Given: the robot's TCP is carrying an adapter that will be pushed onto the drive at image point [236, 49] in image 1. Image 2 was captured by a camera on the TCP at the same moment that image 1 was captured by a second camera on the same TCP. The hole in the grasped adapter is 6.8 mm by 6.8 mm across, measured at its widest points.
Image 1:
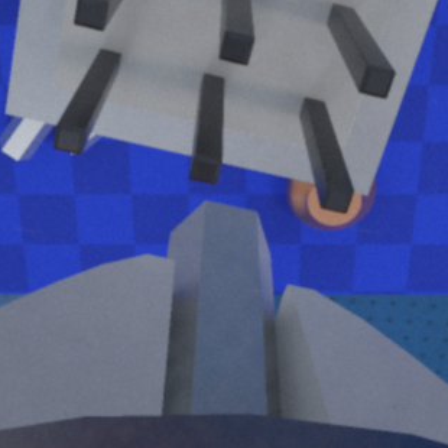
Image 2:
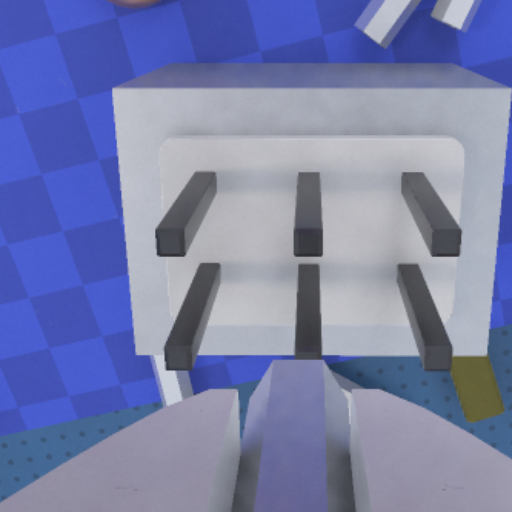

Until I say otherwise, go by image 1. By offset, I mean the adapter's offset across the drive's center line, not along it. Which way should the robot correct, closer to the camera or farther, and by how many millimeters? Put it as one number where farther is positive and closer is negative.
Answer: -17.0 mm
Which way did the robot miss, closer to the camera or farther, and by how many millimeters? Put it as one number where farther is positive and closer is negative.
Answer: +17.0 mm
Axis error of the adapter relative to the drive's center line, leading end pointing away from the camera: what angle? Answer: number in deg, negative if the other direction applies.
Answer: -2
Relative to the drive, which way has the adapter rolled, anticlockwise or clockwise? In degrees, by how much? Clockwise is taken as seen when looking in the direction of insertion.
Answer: 0 degrees
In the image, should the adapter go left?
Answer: No
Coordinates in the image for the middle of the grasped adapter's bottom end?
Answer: (220, 242)
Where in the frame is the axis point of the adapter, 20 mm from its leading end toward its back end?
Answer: (218, 323)
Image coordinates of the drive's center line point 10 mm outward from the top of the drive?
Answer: (237, 63)
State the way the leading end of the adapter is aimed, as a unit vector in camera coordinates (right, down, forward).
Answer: [0.01, -0.45, 0.89]
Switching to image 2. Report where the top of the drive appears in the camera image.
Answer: (308, 360)
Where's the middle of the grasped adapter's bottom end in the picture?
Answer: (298, 398)
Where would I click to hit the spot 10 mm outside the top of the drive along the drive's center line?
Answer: (308, 380)
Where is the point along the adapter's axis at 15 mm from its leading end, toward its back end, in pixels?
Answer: (296, 445)
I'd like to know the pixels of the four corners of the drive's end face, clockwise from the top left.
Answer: (296, 350), (319, 350), (319, 370), (296, 370)
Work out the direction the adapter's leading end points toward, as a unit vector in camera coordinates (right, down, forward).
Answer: [0.01, -0.32, 0.95]
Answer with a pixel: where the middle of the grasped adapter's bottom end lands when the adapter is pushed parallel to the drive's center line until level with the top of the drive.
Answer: (302, 290)
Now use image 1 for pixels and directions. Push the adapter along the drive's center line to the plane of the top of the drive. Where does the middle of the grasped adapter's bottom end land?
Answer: (223, 128)
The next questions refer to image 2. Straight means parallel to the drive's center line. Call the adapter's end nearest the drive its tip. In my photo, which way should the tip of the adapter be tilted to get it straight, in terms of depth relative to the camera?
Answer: Toward the camera
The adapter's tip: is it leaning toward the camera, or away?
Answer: away
